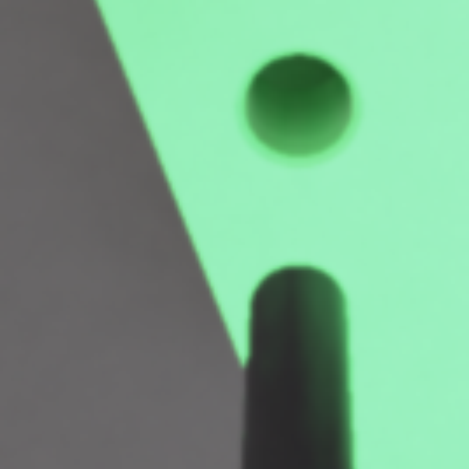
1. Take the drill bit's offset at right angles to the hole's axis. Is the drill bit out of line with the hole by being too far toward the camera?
No
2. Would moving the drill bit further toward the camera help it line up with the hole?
Yes
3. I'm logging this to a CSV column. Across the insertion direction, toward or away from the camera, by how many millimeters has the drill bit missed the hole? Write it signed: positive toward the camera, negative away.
-1.2
